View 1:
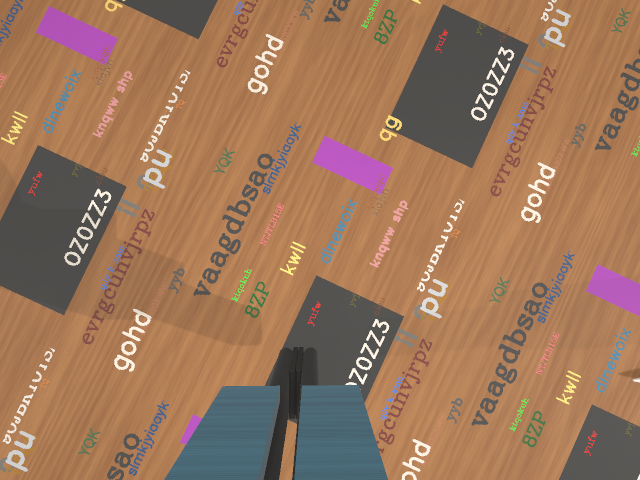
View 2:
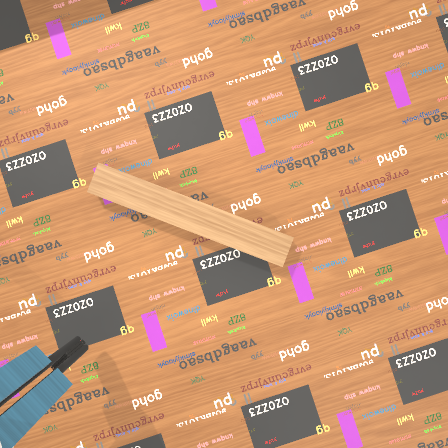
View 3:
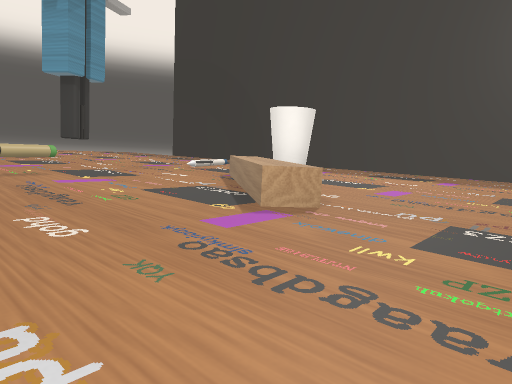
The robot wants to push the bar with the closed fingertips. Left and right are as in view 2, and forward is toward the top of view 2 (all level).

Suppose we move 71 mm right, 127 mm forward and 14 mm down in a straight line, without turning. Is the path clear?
No
